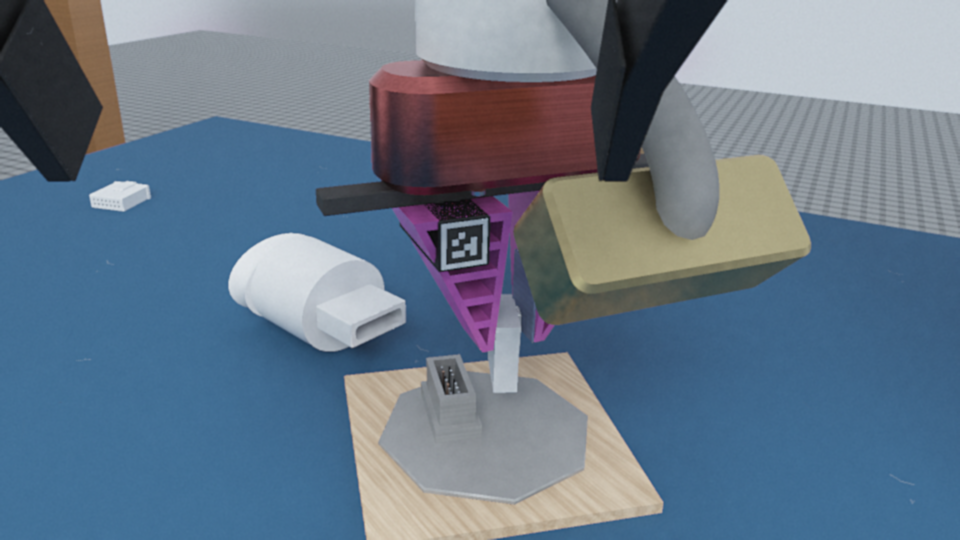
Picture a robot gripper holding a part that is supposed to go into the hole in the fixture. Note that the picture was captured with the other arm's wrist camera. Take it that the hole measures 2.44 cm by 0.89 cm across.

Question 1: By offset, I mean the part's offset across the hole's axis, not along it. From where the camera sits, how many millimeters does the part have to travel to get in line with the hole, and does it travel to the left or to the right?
19.4 mm, to the left
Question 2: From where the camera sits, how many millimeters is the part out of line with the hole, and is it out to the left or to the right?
19.4 mm, to the right
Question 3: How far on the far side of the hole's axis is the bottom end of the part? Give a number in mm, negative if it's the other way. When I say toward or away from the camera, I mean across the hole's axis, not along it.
-1.4
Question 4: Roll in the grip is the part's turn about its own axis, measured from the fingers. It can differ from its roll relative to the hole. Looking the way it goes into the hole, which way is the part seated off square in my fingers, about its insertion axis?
Clockwise
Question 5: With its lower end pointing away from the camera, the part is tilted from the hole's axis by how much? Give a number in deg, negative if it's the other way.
-0.1
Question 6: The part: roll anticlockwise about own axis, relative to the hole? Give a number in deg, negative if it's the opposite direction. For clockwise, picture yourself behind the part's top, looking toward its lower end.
-9.0
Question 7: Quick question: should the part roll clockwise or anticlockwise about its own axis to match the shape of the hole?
anticlockwise
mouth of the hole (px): [450, 375]
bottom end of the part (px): [501, 374]
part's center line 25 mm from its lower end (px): [504, 316]
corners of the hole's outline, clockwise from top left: [433, 360], [455, 358], [468, 392], [444, 395]
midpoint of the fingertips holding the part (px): [503, 334]
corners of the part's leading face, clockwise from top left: [487, 358], [509, 357], [516, 392], [493, 393]
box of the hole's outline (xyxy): [433, 358, 468, 395]
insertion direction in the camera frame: [-0.02, 0.91, 0.42]
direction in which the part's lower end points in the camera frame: [-0.02, 0.91, 0.42]
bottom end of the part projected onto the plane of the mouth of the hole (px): [501, 379]
